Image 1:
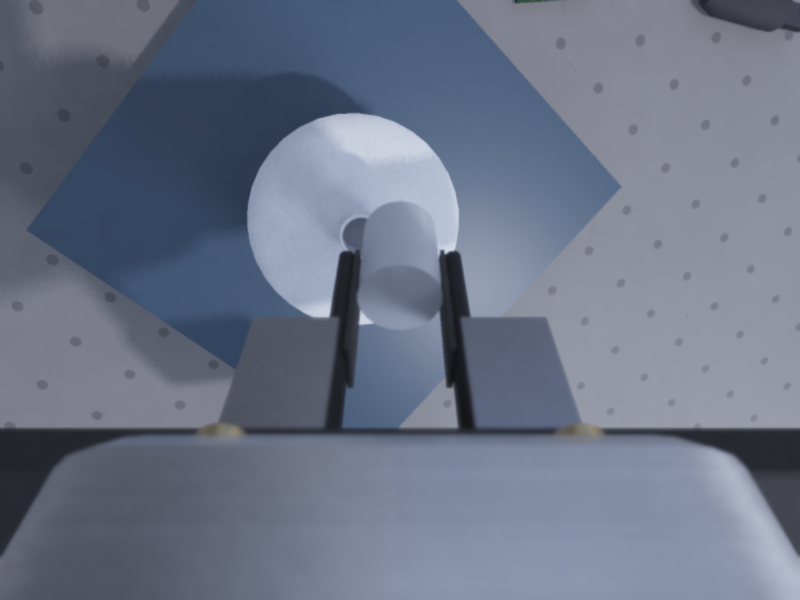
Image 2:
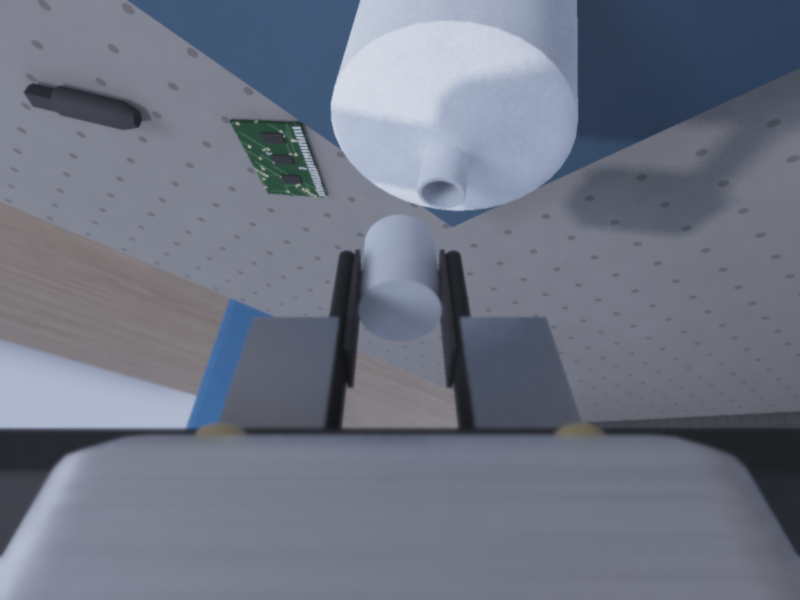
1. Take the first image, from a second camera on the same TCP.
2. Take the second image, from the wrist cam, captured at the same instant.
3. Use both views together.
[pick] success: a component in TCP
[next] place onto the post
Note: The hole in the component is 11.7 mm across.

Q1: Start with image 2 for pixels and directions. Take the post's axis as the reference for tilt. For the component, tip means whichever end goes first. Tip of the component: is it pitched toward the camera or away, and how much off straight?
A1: Away, 24°
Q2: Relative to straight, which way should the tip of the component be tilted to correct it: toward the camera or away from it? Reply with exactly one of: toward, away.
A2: toward
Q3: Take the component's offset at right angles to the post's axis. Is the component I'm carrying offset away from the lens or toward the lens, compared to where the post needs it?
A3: It's offset away from the lens.
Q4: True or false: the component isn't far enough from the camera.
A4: False
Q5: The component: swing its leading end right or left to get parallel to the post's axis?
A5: right
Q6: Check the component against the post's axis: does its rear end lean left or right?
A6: right
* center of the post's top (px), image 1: (361, 236)
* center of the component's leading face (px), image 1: (400, 232)
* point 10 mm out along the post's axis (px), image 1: (365, 244)
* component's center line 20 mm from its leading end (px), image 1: (400, 294)
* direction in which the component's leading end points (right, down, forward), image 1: [0.00, -0.65, 0.76]
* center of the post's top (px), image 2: (441, 194)
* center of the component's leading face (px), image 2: (399, 244)
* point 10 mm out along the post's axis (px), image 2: (435, 233)
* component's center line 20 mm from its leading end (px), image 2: (399, 307)
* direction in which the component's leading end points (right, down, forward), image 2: [0.00, -0.65, 0.76]
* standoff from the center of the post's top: 12.2 mm
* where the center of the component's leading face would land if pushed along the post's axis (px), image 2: (408, 198)
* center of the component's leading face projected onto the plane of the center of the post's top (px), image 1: (391, 223)
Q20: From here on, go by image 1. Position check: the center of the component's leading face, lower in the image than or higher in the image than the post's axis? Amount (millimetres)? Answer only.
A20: higher, 2.7 mm
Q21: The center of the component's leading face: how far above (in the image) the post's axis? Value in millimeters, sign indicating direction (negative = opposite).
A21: 2.7
